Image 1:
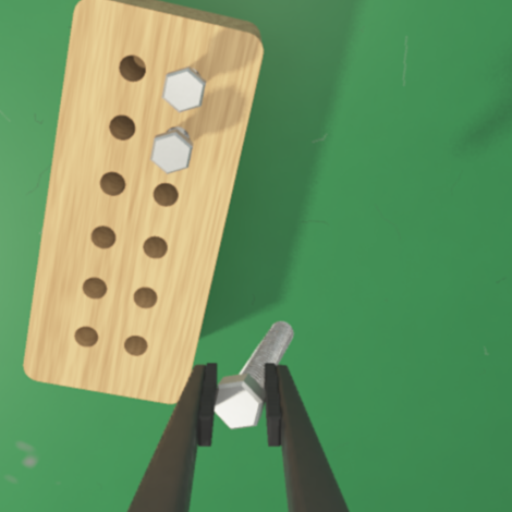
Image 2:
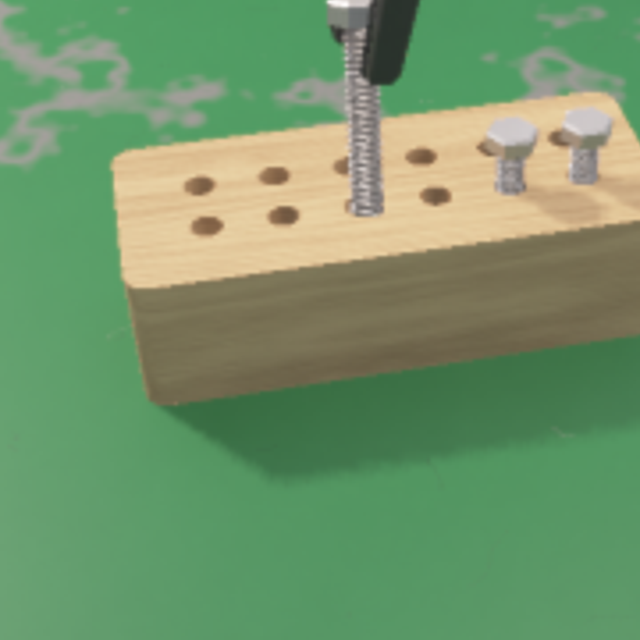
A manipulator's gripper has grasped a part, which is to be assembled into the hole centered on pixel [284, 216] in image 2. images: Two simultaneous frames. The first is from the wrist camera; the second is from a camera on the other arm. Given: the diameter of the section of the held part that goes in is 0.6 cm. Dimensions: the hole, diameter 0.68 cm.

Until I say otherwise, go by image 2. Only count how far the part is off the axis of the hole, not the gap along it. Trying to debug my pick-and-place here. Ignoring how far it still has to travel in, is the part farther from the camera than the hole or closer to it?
Closer
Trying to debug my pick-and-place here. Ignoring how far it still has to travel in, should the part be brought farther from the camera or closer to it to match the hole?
Farther
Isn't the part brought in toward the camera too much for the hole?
Yes
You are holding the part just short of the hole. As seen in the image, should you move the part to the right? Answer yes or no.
No
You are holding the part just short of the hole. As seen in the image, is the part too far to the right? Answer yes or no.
Yes
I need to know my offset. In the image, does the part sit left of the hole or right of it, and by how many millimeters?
Right of it, 15.4 mm
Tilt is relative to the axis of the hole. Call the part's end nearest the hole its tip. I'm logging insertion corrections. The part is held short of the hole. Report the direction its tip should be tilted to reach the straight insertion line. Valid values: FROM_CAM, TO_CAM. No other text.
FROM_CAM
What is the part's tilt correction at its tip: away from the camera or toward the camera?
The tip needs 18.5° away from the camera.
